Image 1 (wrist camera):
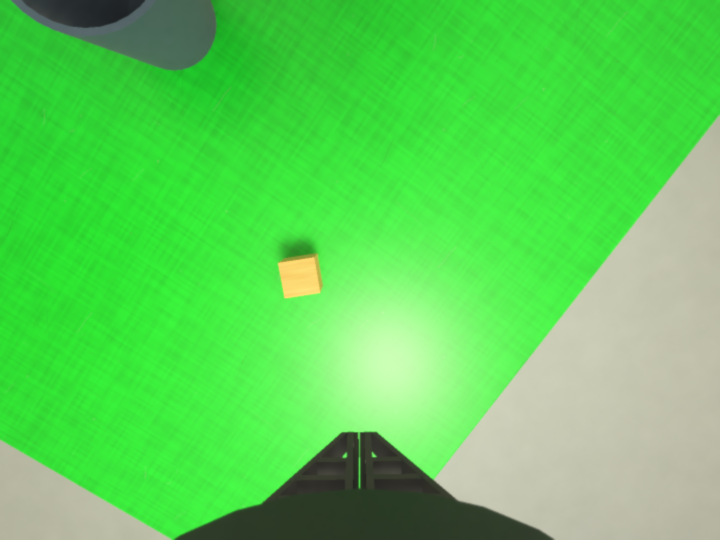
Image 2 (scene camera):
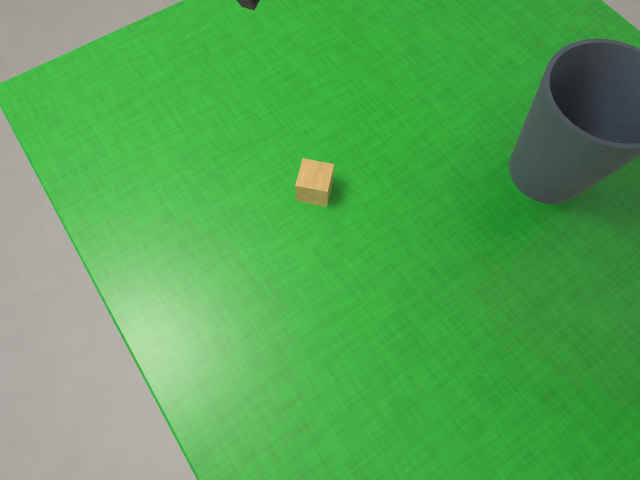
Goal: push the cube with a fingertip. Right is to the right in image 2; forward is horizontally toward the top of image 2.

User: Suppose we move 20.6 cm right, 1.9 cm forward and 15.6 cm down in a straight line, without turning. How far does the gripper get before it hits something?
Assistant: About 21.5 cm
